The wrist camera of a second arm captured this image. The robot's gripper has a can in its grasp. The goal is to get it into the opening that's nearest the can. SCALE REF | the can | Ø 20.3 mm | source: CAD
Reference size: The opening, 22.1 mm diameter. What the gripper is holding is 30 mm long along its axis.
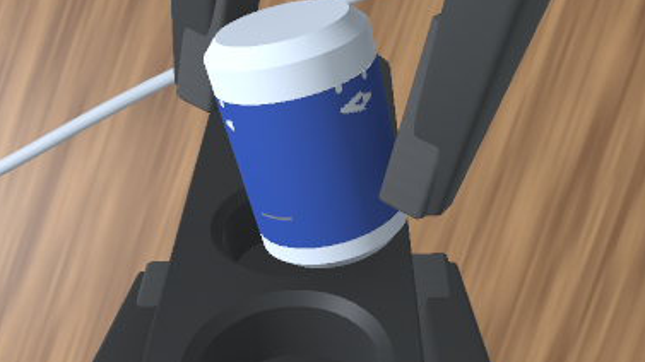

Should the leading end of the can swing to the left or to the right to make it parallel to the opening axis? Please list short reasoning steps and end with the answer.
Leading end at x=338, y=233
30 mm back along its center line: x=281, y=21
If it were straight, that would be at x=328, y=26
The difference has a component of 46.2 px to the left
At about 8.66 px/mm, that's 46.2 / 8.66 = 5.3 mm
Its back end leans asin(5.3 / 30) = 10° that way, so its leading end points to the right
So: Left
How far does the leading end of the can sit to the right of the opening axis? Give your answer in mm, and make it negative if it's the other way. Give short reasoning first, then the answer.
Leading end at x=338, y=233, opening at x=297, y=220
Gap along the axis ≈ 1.9 mm
Pushed straight in, it lands at x=339, y=244
Its miss has a component of 40.0 px to the right
Scale that way ≈ 7.05 px/mm
Offset = 40.0 / 7.05 = 5.7 mm
So: +5.7
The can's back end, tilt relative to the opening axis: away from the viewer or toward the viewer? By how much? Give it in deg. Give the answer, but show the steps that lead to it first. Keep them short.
If it were straight, the can would be seen about 52° from end-on
It's seen about 60° from end-on
Its back end leans 60 - 52 = 8° away from the viewer, so its leading end points toward the viewer
So: 8 degrees away
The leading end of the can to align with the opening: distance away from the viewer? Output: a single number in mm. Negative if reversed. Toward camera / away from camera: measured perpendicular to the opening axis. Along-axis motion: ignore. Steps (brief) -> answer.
Leading end at x=338, y=233, opening at x=297, y=220
Gap along the axis ≈ 1.9 mm
Pushed straight in, it lands at x=339, y=244
Its miss has a component of 27.0 px toward the viewer
Scale that way ≈ 4.27 px/mm
Offset = 27.0 / 4.27 = 6.3 mm
So: +6.3
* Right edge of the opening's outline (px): x=372, y=215
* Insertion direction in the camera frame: [0.01, 0.79, 0.62]
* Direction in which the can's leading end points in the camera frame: [0.20, 0.83, 0.52]
